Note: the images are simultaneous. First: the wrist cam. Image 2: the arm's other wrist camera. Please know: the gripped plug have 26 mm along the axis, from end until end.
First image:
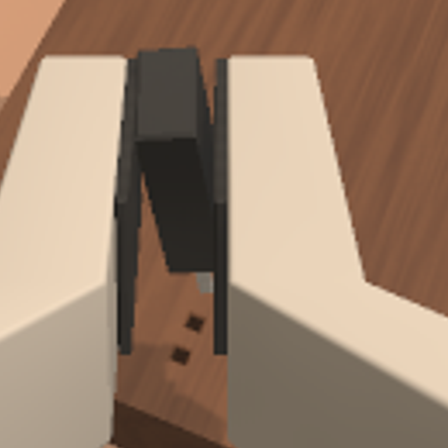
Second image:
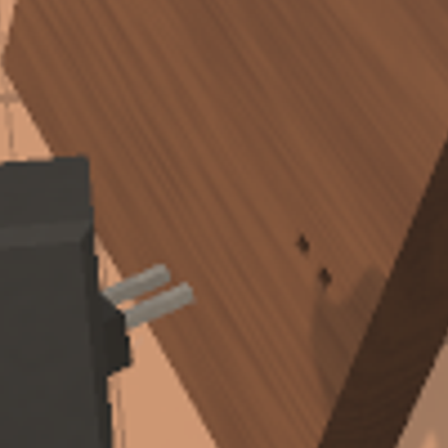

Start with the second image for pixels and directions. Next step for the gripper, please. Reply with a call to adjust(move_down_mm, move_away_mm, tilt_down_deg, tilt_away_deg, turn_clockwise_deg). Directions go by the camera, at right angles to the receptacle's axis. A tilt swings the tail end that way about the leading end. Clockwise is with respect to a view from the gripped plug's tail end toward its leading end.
adjust(0.1, -0.1, -14, -6, 20)

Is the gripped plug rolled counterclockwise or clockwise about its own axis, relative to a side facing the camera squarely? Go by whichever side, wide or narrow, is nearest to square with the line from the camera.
Clockwise
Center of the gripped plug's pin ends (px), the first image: (206, 268)
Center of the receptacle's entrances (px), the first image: (187, 338)
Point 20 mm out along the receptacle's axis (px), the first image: (221, 214)
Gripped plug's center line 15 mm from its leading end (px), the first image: (184, 172)
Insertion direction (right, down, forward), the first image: [-0.15, 0.68, 0.72]
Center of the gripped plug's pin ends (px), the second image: (177, 282)
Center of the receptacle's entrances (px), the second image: (312, 261)
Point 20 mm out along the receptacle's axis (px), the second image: (74, 299)
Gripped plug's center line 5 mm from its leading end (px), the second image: (119, 308)
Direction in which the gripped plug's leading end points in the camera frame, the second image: [0.88, -0.35, 0.31]
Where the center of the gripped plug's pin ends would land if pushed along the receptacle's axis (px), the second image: (311, 261)
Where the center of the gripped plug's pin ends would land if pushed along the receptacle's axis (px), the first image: (188, 337)
